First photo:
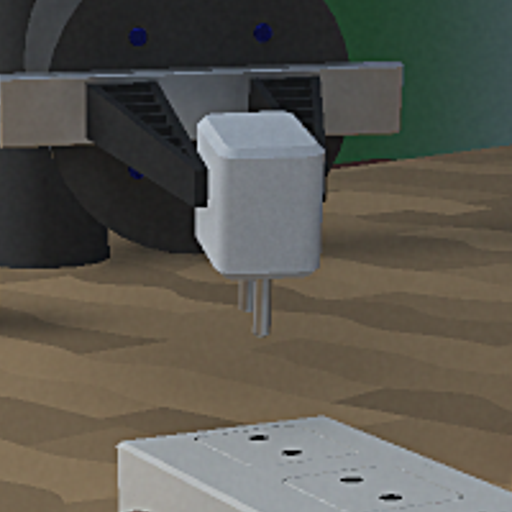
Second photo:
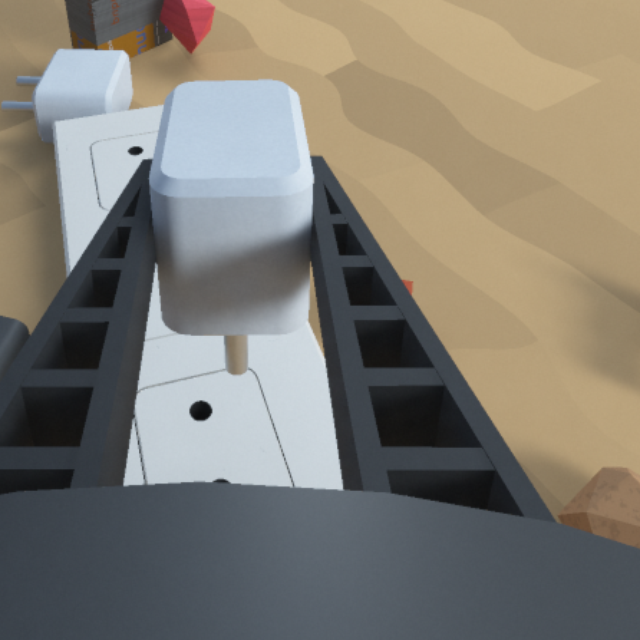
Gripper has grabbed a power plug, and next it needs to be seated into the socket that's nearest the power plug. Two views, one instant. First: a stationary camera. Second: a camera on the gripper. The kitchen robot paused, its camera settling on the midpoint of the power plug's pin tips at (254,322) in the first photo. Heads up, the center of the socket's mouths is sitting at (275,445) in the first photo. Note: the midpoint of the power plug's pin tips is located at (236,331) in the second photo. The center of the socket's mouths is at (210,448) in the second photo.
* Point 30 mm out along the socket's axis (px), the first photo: (274,326)
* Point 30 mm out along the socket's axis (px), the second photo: (206,364)
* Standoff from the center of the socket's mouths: 32.6 mm
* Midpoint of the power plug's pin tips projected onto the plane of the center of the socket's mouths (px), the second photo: (237,424)
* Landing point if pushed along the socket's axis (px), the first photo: (255,451)
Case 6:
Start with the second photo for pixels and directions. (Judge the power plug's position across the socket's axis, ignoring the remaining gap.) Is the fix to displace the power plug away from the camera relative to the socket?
No
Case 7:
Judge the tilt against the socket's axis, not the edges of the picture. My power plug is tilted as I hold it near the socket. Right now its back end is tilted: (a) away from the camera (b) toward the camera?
a
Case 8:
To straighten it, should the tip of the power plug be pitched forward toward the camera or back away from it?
The tip should be pitched back away from the camera.
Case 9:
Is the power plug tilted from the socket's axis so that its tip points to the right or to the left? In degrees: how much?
Right, 1°
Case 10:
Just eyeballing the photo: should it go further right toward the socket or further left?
It should go further left.
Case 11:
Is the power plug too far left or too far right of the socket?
right
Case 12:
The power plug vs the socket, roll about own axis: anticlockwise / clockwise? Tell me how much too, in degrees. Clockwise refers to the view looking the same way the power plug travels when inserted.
Clockwise, 15°
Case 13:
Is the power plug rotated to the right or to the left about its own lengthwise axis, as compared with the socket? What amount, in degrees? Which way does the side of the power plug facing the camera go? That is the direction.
Left, 15°
